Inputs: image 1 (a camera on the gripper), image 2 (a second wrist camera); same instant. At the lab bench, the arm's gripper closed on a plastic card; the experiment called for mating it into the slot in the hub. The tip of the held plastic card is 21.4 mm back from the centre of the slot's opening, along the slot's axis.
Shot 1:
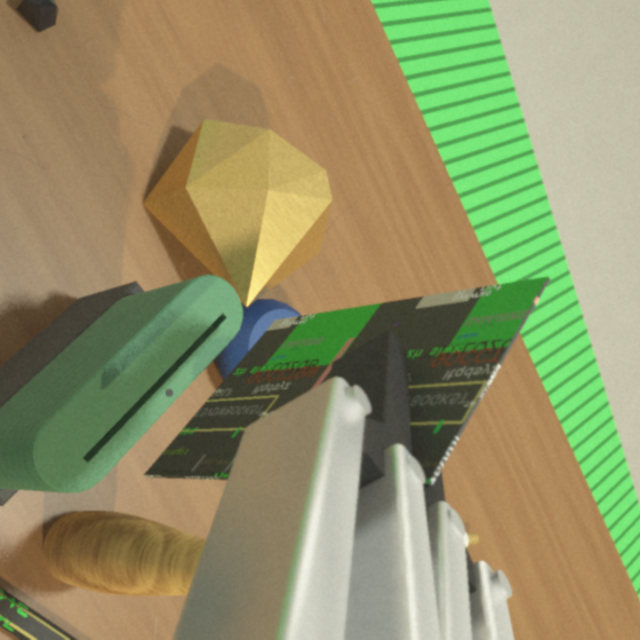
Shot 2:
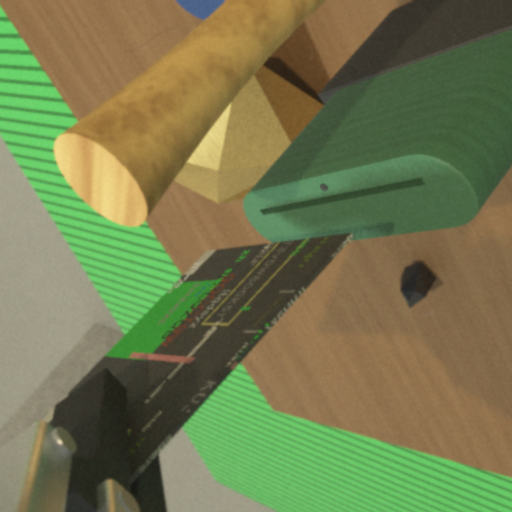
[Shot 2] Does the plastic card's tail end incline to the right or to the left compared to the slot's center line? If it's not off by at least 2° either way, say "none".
Left

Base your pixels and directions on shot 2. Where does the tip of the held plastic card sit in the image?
[272, 243]

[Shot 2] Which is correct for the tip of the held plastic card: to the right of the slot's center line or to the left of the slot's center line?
Left

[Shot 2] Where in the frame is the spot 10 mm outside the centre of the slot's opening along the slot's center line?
[309, 226]

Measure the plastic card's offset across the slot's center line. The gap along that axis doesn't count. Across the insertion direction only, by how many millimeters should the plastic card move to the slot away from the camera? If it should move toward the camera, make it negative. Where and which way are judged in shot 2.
+2 mm

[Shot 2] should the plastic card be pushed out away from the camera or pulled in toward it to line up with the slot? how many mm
pushed out away from the camera, 2 mm

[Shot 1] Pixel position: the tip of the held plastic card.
[215, 392]

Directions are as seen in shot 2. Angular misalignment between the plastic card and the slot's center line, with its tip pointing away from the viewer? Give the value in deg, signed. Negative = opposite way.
-0.8

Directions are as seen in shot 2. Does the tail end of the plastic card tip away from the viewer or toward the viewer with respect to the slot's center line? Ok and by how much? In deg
Away, 0.8°

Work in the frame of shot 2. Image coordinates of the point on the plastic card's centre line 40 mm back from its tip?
[158, 364]

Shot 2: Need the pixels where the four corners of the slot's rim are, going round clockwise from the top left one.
[260, 209], [419, 178], [423, 185], [264, 214]

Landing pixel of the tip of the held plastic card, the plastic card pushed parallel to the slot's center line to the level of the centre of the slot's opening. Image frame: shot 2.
[322, 182]

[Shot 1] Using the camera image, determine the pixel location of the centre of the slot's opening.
[160, 382]

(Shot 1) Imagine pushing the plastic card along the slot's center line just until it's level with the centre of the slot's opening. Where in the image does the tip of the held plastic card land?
[170, 396]

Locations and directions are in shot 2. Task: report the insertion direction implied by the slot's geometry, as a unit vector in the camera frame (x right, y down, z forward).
[0.62, -0.71, 0.34]

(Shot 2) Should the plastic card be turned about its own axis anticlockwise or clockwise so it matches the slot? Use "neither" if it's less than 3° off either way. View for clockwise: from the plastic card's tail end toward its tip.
neither

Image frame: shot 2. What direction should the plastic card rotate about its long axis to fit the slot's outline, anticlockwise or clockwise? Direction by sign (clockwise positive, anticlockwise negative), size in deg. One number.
0.7

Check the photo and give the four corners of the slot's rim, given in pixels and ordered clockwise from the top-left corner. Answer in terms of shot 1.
[222, 313], [226, 318], [89, 461], [83, 456]

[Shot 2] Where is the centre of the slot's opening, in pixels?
[332, 198]

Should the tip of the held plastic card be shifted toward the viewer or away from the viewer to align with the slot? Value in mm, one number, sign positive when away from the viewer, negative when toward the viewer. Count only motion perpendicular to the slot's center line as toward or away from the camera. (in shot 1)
-3

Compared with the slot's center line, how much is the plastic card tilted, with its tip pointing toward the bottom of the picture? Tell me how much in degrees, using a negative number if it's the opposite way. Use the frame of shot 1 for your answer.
-0.7
